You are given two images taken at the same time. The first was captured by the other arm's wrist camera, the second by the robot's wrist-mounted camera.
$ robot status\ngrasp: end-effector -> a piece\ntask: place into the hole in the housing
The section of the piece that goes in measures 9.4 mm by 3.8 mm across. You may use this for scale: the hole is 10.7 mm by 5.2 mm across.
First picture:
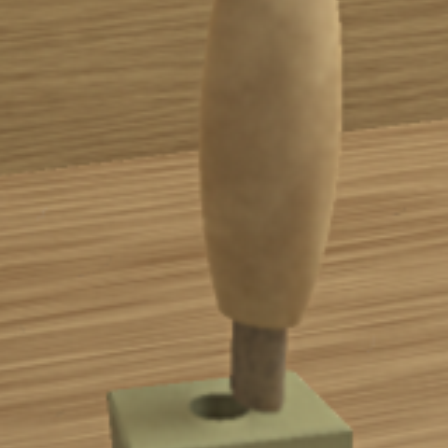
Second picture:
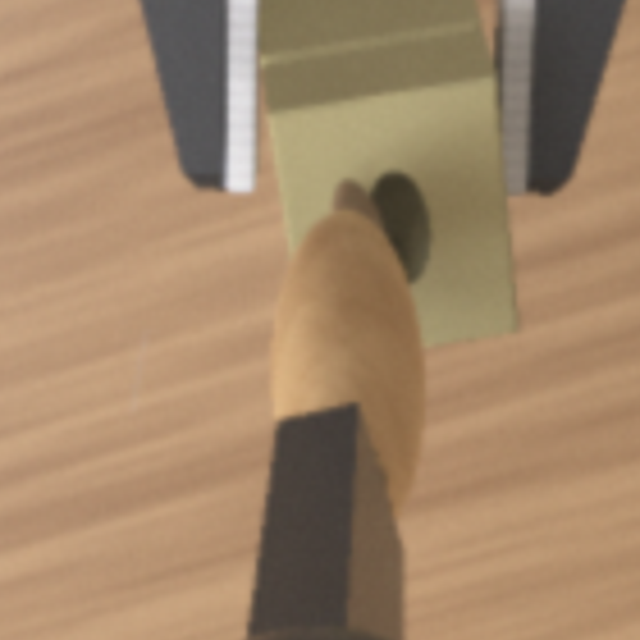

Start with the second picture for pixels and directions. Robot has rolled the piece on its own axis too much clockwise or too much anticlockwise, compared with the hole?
anticlockwise
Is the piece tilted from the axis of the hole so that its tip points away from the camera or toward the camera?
away
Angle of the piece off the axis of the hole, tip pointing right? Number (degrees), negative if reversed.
6.1
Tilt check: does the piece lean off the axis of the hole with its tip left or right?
right
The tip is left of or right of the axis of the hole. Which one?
left
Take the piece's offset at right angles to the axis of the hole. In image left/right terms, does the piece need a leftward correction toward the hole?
No
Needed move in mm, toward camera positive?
-1.1 mm
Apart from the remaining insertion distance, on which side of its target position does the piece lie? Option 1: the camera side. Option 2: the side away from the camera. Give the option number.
1
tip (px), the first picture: (256, 399)
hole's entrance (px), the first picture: (219, 406)
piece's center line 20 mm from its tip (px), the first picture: (267, 162)
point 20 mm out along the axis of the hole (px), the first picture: (199, 170)
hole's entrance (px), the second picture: (398, 229)
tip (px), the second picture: (359, 228)
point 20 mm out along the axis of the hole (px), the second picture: (425, 367)
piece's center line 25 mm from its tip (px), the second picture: (348, 390)
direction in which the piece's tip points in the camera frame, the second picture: [0.07, -0.64, 0.77]
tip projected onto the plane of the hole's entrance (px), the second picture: (359, 225)
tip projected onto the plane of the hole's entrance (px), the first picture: (256, 404)
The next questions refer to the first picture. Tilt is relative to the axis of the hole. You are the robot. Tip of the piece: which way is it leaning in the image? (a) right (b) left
b
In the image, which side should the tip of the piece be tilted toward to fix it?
Right
